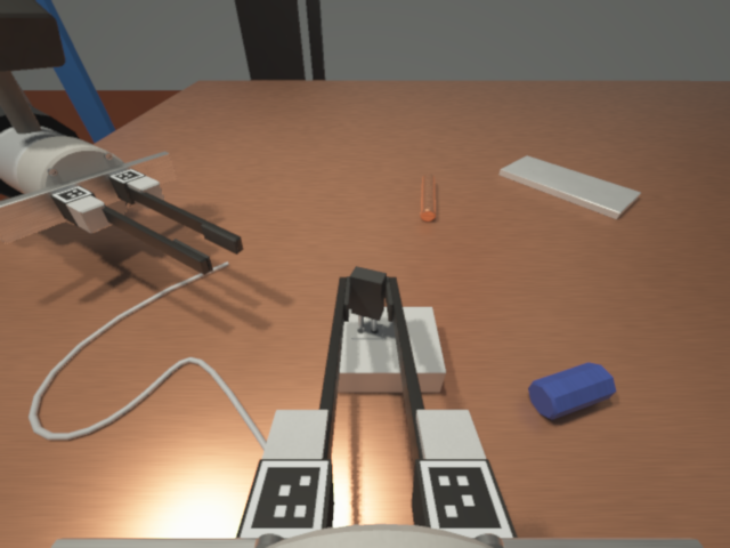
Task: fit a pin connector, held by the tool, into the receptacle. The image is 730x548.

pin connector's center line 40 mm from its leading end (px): (368, 274)
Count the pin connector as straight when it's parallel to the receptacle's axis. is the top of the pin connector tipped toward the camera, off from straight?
no
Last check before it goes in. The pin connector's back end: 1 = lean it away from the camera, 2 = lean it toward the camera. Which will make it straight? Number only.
2
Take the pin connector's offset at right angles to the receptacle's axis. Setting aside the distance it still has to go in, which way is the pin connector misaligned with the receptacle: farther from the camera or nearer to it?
Farther
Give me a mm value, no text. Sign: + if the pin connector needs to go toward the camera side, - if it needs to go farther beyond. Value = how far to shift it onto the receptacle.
2.3
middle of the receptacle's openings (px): (368, 330)
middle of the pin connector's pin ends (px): (367, 327)
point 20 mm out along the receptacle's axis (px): (368, 307)
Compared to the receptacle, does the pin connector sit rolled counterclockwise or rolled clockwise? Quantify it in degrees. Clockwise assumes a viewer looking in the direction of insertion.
clockwise, 20°
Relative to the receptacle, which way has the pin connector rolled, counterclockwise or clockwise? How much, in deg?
clockwise, 20°
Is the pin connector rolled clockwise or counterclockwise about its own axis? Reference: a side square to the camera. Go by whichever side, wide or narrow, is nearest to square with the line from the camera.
clockwise
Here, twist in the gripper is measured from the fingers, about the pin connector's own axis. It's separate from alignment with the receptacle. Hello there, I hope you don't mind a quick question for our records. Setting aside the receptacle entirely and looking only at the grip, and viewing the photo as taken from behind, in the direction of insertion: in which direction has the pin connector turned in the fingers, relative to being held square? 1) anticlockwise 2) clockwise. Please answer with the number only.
2
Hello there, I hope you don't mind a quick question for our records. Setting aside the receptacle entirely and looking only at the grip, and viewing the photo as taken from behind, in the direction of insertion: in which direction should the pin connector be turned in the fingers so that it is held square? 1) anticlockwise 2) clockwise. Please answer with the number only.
1
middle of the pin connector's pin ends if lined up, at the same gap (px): (368, 330)
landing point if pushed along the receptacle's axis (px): (367, 327)
